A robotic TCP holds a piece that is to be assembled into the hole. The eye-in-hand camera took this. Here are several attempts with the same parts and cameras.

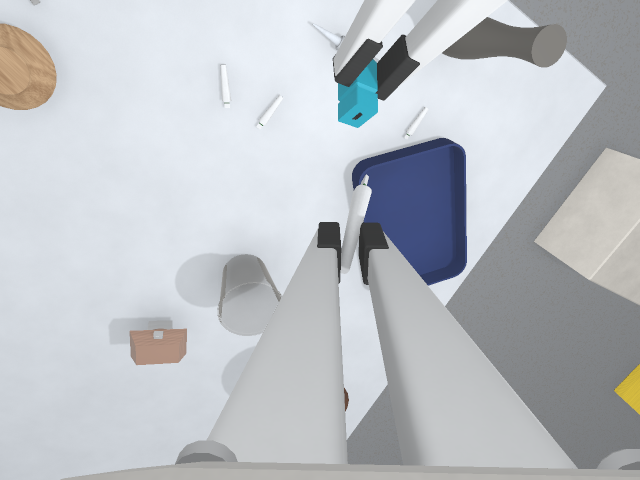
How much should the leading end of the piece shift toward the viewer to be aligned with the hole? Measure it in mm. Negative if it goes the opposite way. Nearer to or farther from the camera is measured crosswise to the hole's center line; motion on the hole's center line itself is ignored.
-3.8

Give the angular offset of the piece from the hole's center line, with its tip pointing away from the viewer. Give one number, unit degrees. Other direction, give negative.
17.1

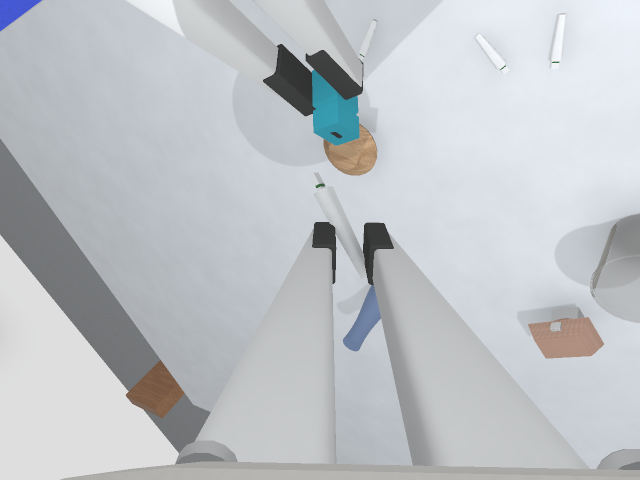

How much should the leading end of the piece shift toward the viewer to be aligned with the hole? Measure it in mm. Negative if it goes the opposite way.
2.3

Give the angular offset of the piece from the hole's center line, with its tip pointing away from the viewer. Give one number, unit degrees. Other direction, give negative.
-7.3

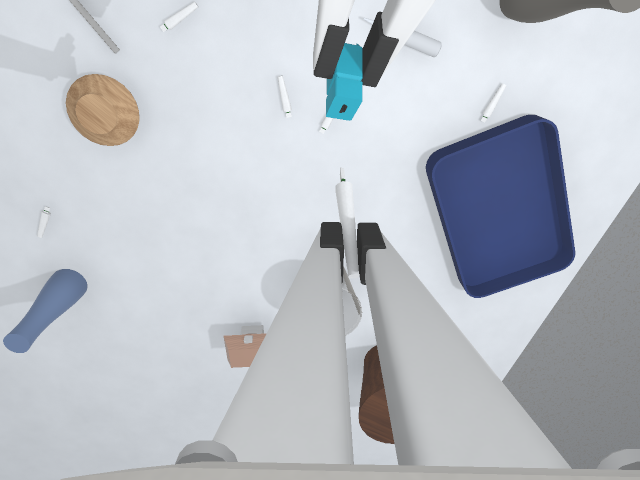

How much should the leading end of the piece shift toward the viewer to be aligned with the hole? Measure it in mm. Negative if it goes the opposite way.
1.2

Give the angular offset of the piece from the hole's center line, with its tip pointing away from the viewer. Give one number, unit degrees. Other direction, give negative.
4.0

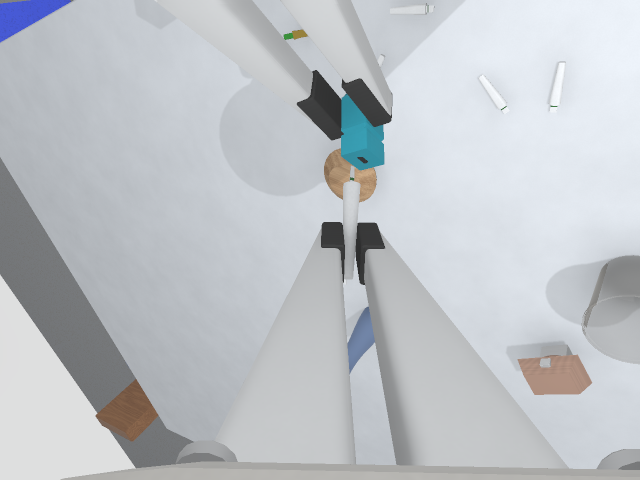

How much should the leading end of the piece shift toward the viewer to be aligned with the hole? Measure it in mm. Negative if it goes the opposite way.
0.8

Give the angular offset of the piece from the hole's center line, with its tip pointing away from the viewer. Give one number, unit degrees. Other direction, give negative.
0.0

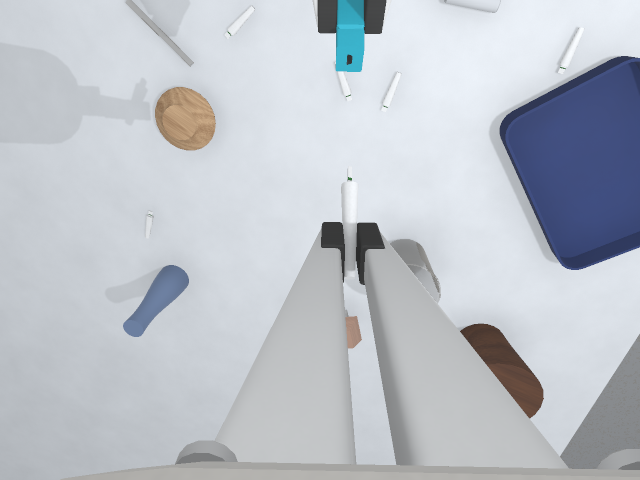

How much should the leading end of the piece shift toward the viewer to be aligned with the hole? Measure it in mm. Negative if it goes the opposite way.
0.0

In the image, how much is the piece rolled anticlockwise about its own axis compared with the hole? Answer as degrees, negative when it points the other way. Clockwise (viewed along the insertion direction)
0.0

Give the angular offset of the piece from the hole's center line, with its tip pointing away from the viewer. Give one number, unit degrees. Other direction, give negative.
0.0

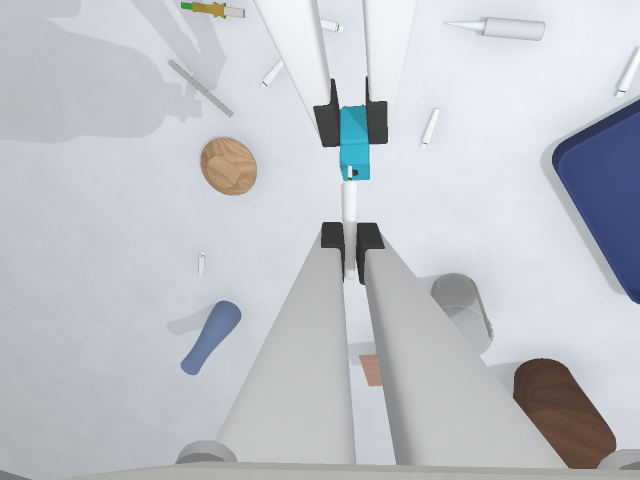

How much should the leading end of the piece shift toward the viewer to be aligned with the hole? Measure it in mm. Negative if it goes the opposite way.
-8.5

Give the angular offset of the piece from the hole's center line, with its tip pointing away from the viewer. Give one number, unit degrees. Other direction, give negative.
-0.9

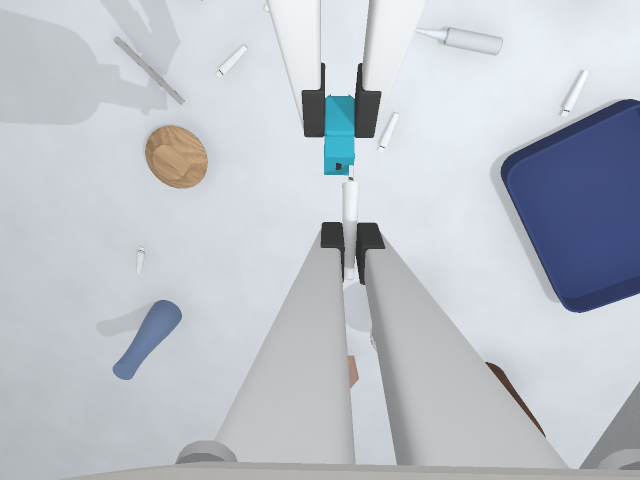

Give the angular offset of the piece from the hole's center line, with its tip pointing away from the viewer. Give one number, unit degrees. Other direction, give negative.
-3.9
